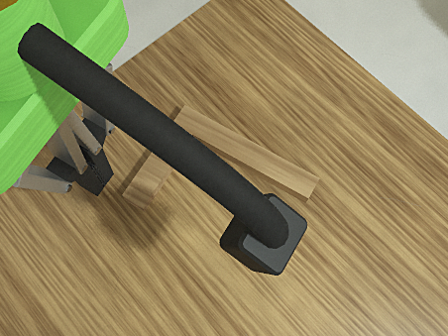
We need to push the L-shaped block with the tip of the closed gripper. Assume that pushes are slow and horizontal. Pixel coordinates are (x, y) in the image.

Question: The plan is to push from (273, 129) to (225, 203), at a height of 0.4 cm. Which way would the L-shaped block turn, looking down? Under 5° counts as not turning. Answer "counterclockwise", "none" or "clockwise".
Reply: clockwise
